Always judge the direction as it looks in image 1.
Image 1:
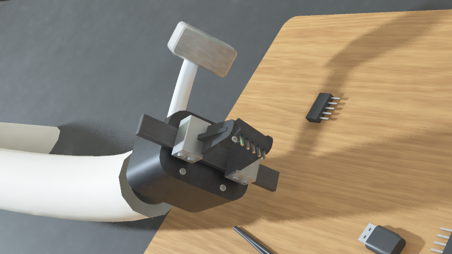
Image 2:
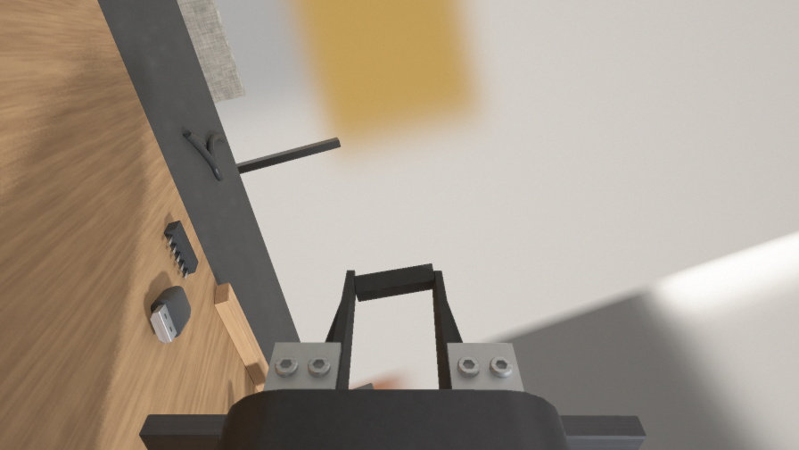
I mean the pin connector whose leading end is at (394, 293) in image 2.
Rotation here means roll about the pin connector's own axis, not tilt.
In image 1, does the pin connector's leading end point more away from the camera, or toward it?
toward
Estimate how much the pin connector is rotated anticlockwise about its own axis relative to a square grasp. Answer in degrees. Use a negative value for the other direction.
-10
